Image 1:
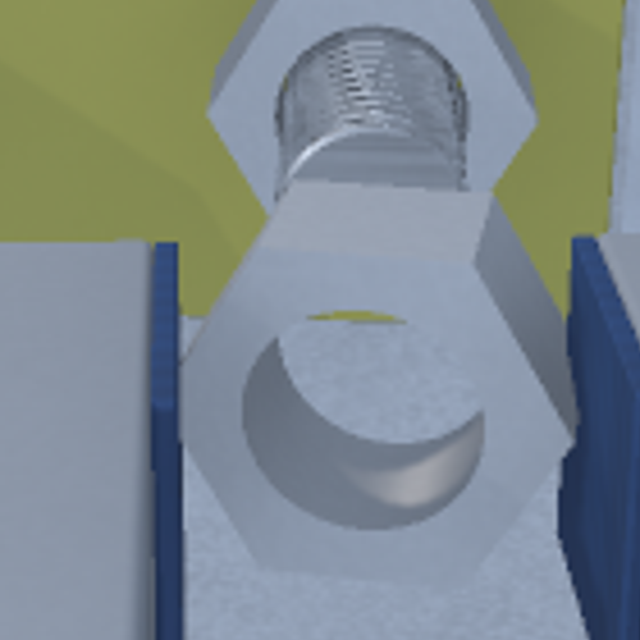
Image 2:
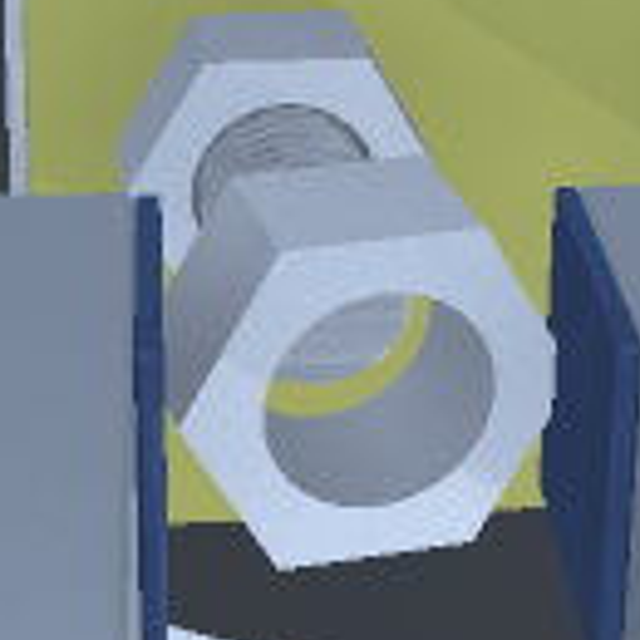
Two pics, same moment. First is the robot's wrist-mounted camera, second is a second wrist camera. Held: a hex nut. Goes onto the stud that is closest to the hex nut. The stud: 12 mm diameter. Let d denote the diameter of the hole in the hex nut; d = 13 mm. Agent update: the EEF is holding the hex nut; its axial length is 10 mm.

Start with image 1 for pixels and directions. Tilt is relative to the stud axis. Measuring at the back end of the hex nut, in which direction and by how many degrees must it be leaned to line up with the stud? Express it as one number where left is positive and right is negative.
-9°

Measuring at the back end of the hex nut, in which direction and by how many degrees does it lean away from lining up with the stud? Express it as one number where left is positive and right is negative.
+9°

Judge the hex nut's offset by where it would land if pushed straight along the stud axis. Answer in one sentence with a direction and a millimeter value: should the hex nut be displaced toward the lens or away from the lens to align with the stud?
It should be displaced 4 mm toward the lens.

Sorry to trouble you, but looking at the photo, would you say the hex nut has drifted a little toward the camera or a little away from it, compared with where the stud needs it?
away

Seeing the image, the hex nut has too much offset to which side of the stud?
The right
